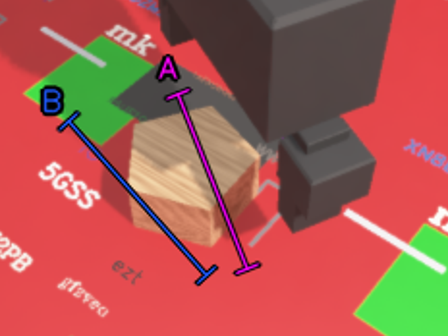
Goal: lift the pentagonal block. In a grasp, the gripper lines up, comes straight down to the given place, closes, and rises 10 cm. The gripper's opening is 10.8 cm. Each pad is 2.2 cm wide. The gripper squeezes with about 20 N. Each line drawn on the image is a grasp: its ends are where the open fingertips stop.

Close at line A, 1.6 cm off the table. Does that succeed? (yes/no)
yes
